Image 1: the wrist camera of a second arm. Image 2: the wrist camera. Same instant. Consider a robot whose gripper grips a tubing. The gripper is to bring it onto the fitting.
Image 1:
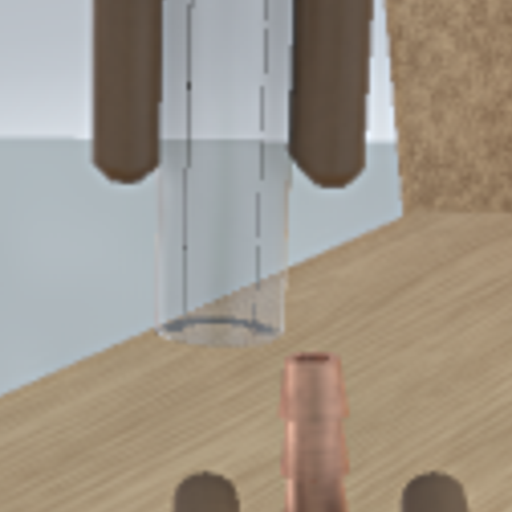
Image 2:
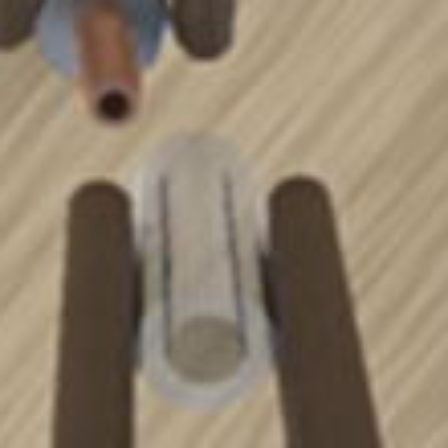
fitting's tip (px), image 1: [312, 358]
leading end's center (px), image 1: [218, 332]
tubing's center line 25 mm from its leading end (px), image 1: [228, 20]
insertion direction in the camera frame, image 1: [0.03, 0.95, 0.33]
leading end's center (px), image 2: [195, 186]
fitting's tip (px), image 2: [114, 105]
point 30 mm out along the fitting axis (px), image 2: [138, 274]
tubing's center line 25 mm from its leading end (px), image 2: [204, 329]
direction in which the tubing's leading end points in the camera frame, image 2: [-0.02, -0.43, 0.90]
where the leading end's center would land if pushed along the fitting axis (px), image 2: [194, 184]
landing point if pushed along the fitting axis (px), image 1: [218, 338]
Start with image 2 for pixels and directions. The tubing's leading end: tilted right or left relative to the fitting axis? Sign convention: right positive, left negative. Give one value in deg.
4
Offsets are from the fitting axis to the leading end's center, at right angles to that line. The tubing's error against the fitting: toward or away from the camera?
Away
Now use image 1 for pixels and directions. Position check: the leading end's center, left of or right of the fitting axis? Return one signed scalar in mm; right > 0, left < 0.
-8
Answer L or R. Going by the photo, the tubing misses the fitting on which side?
L
